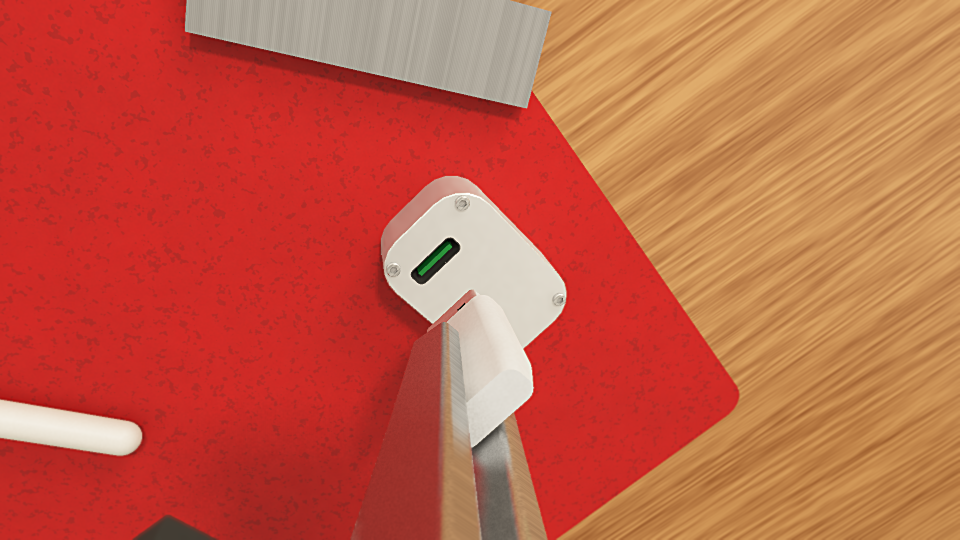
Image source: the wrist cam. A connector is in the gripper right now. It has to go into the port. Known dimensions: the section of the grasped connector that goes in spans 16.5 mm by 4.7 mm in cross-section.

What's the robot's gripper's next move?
It's lined up and straight, so slide it straight in.

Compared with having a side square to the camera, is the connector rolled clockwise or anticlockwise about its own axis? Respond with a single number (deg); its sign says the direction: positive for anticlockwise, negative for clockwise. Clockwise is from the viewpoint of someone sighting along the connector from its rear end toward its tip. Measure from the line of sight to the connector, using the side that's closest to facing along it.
27
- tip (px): (454, 314)
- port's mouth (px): (435, 261)
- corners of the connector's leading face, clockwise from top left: (424, 330), (471, 287), (484, 298), (437, 341)
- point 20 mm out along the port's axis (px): (445, 288)
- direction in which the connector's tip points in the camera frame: [-0.19, -0.39, 0.90]
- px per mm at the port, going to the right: 3.3
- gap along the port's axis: 36 mm
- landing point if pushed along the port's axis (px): (435, 261)
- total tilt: 0°
